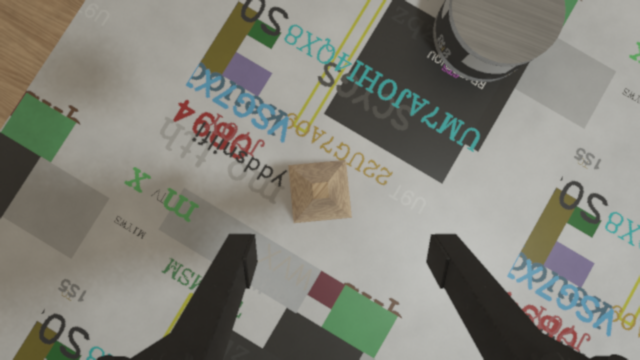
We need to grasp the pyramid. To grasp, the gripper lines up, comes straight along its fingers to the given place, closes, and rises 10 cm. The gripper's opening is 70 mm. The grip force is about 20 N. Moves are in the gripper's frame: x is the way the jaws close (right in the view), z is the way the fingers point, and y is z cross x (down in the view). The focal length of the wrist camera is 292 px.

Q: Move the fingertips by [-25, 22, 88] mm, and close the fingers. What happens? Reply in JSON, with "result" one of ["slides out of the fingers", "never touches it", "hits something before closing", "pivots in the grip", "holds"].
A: {"result": "holds"}

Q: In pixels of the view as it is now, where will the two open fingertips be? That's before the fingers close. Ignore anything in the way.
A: [249, 200] and [346, 200]

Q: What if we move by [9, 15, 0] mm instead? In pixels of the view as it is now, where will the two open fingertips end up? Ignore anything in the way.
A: [279, 277] and [442, 277]

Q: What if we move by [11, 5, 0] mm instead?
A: [284, 257] and [452, 257]

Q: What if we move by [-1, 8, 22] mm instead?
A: [265, 233] and [408, 233]

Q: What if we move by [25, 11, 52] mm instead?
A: [318, 211] and [437, 211]
